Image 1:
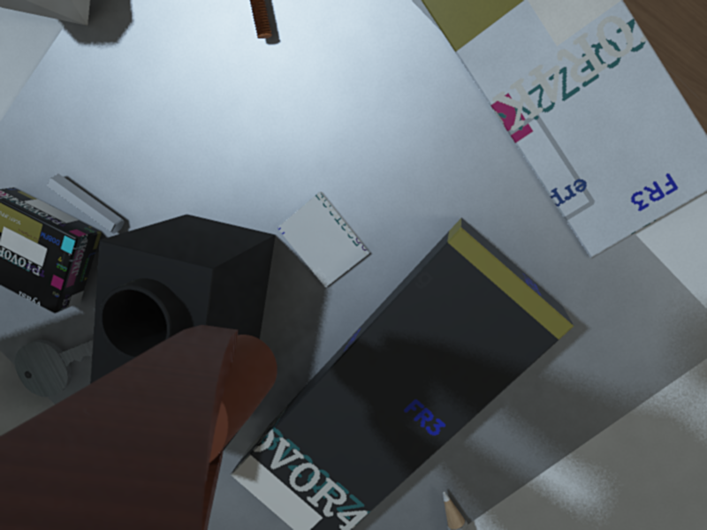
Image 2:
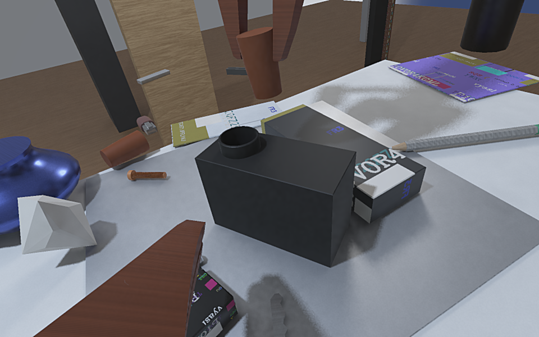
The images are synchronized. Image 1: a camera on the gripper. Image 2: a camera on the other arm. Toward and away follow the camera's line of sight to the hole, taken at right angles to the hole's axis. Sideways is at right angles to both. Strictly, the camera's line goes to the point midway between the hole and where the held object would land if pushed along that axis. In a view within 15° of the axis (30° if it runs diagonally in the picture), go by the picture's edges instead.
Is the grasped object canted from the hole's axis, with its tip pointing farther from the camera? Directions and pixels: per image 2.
No
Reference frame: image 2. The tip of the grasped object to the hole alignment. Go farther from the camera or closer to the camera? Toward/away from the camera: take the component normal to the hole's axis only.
Closer
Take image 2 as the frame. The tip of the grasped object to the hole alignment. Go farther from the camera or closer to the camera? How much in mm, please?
Closer, 34.4 mm
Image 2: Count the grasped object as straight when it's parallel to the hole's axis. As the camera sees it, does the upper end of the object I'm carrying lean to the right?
No
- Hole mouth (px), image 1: [134, 323]
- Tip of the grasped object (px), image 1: [245, 367]
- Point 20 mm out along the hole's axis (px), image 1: [93, 347]
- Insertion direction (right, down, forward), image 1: [0.19, -0.23, 0.95]
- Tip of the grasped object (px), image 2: [268, 93]
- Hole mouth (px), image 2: [238, 135]
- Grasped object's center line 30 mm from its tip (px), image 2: [258, 48]
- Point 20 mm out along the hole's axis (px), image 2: [232, 105]
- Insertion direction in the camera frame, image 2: [0.10, 0.79, 0.60]
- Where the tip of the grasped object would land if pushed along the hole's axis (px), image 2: [269, 106]
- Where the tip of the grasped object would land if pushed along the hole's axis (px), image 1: [257, 354]
